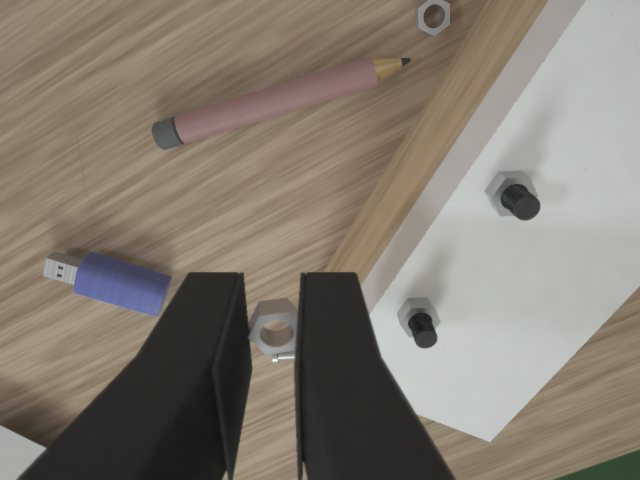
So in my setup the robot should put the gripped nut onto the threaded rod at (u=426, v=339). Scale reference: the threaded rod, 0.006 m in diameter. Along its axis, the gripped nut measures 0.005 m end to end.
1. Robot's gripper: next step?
Tilt the gripped nut's tail end 5° left and 3° to the near side, pivoting on its leading end. Move the gripped nut 32.7 mm right and 25.2 mm to the far side. Then guide it straight on.
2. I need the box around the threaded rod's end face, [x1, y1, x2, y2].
[415, 330, 437, 348]
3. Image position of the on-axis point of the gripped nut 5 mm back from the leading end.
[276, 333]
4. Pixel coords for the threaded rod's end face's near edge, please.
[425, 330]
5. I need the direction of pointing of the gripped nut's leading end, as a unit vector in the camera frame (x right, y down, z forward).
[-0.13, -0.47, 0.87]
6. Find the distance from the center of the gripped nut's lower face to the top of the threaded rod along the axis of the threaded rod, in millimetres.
16.0 mm
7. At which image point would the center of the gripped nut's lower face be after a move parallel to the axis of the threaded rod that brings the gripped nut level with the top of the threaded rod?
[279, 276]
